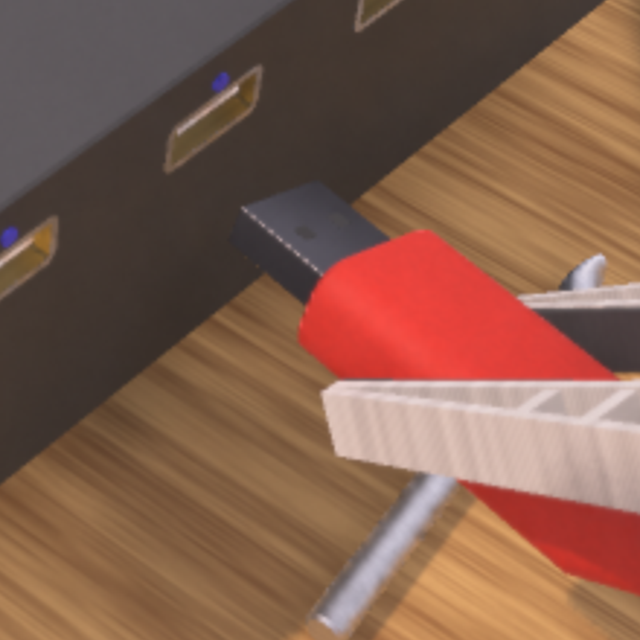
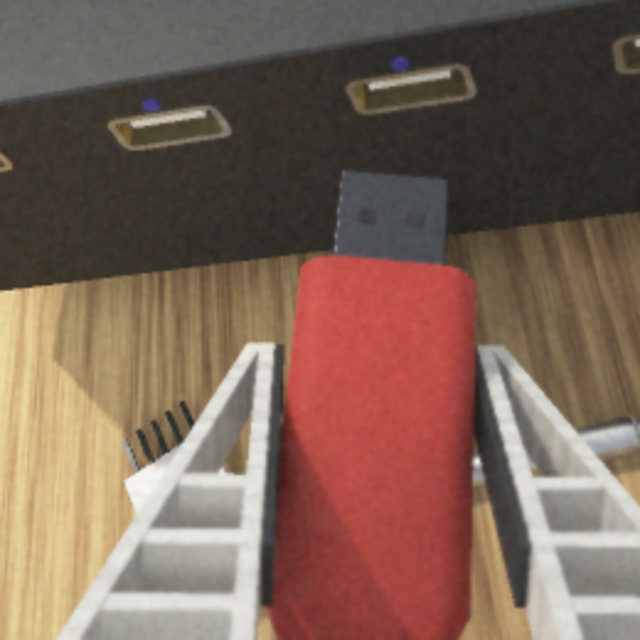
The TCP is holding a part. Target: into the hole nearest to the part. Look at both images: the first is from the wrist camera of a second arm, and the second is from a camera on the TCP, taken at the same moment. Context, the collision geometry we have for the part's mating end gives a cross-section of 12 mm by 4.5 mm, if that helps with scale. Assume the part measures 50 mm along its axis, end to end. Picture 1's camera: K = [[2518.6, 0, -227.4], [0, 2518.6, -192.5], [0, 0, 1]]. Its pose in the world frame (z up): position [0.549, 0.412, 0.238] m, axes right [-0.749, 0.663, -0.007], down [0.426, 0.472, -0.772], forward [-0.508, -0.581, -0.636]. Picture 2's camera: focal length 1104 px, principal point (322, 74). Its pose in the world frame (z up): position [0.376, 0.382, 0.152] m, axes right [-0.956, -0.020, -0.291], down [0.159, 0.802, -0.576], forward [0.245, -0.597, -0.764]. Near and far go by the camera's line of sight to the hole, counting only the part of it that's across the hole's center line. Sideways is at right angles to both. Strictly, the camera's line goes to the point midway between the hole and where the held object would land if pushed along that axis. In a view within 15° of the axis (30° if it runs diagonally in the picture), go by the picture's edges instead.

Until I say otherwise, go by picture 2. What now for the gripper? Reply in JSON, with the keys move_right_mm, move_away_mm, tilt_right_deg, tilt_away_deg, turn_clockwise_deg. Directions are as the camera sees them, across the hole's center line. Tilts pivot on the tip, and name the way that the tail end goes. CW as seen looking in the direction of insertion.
{"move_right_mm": 2.3, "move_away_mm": -3.3, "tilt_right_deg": 4, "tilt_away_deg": -1, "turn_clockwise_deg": -18}
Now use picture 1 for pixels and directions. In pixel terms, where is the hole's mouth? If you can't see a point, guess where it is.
(213, 118)
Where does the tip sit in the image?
(272, 209)
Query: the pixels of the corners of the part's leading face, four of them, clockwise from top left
(240, 205), (317, 178), (302, 212), (226, 241)
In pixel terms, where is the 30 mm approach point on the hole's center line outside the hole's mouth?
(454, 290)
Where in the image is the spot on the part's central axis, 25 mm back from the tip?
(466, 369)
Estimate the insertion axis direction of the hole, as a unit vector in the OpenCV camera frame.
[-0.66, -0.47, 0.58]
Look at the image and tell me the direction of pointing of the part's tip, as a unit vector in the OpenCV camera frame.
[-0.60, -0.50, 0.62]
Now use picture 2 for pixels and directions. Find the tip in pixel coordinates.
(393, 183)
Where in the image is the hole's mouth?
(411, 90)
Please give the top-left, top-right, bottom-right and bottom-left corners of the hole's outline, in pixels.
(352, 85), (460, 68), (469, 94), (364, 110)
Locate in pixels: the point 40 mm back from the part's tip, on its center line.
(368, 559)
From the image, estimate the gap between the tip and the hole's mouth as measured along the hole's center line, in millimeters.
11 mm
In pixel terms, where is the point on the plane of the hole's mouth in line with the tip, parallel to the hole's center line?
(392, 106)
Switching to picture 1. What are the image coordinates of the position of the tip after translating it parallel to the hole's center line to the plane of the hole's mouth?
(191, 150)
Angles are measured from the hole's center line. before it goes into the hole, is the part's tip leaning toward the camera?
no
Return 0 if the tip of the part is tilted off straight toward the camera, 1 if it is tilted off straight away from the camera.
1
